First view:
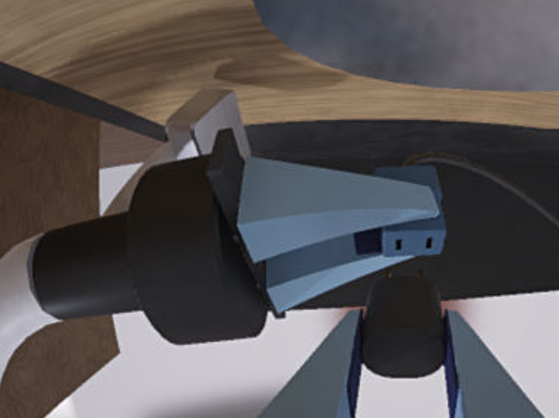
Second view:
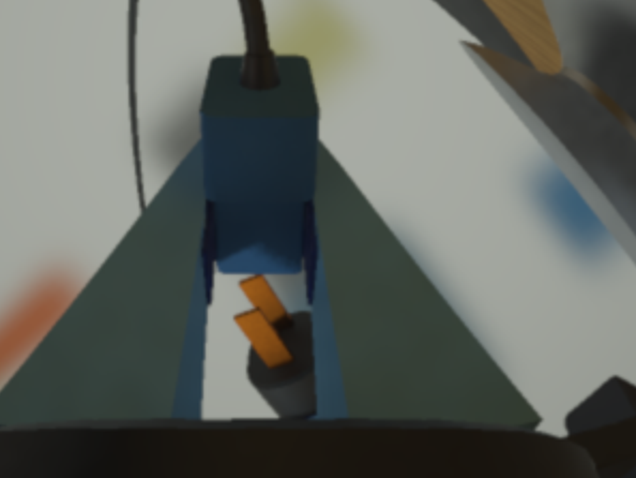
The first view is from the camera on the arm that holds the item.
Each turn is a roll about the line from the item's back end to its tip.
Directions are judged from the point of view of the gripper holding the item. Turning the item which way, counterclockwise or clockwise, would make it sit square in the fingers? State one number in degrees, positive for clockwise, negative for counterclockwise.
0
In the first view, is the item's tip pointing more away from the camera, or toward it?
Away
